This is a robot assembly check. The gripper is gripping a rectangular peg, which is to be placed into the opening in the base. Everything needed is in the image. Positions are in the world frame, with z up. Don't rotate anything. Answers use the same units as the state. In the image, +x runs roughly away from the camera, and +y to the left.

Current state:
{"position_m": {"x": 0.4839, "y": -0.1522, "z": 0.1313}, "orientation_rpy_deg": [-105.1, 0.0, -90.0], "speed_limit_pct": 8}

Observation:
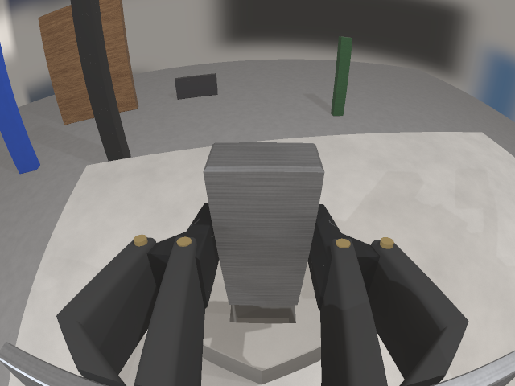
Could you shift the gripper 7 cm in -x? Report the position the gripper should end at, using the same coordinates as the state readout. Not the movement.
{"x": 0.4139, "y": -0.1522, "z": 0.1313}
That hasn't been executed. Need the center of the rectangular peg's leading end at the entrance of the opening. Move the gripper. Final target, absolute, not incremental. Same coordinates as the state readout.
{"x": 0.4857, "y": -0.1521, "z": 0.1069}
